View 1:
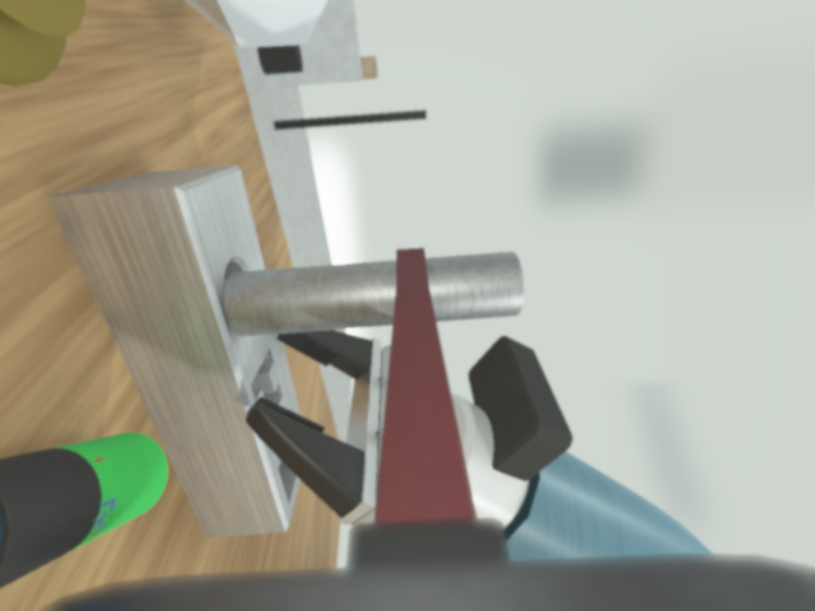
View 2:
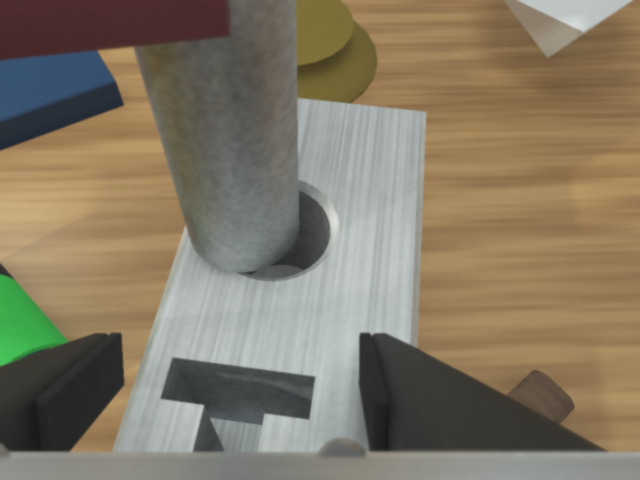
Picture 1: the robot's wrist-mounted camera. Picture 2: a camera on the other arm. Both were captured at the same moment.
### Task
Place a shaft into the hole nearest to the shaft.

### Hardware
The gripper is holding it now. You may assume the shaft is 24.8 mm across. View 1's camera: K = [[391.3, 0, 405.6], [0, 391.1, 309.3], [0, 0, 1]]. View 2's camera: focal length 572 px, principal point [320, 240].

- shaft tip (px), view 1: [239, 304]
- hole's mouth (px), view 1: [241, 293]
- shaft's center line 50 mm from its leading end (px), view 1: [369, 294]
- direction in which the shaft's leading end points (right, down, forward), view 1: [-1.00, 0.07, 0.00]
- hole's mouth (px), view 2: [274, 225]
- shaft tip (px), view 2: [244, 225]
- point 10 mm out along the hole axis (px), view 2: [272, 198]
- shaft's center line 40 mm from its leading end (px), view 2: [223, 86]
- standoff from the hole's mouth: 1.1 mm
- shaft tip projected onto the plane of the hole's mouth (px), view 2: [244, 228]
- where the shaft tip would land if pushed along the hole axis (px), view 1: [236, 304]

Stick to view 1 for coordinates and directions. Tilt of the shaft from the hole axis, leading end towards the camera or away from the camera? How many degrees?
0°

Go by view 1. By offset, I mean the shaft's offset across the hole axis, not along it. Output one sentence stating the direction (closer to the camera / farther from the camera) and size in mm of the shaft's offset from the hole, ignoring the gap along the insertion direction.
The shaft is 5.3 mm closer to the camera.

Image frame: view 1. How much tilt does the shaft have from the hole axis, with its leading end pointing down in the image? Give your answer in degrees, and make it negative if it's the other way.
0

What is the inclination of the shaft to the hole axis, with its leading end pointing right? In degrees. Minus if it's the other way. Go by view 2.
0
